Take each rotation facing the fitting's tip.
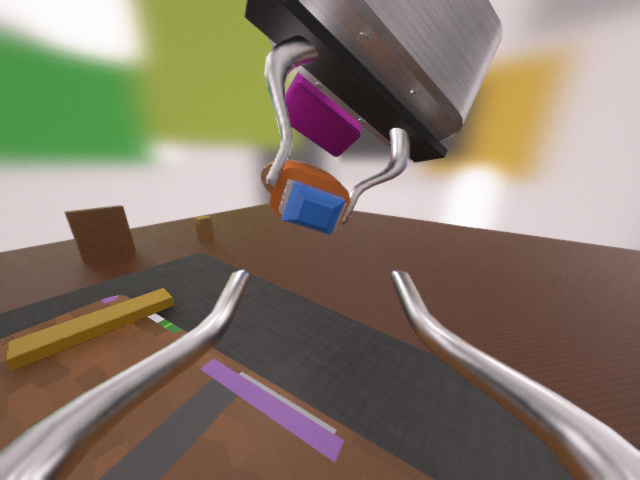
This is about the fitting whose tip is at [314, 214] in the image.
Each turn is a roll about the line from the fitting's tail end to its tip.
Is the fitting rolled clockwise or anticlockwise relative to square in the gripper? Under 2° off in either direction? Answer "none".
Anticlockwise
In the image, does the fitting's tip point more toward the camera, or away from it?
Toward
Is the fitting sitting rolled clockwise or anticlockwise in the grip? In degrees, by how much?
12° anticlockwise
